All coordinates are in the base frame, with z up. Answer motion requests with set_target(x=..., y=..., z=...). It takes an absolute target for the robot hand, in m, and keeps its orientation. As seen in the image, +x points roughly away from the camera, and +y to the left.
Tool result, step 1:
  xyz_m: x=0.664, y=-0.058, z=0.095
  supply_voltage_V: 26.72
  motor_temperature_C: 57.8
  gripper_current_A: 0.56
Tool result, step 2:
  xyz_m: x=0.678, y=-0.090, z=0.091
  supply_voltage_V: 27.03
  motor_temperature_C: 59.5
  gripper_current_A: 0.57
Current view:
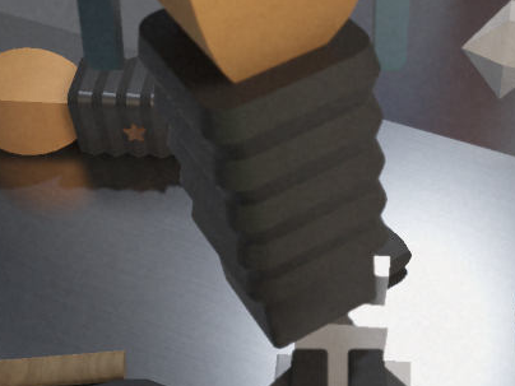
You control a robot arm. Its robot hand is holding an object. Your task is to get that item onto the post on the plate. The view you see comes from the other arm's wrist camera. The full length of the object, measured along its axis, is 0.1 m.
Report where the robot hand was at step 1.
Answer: x=0.664, y=-0.058, z=0.095
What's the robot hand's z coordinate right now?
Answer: 0.091 m
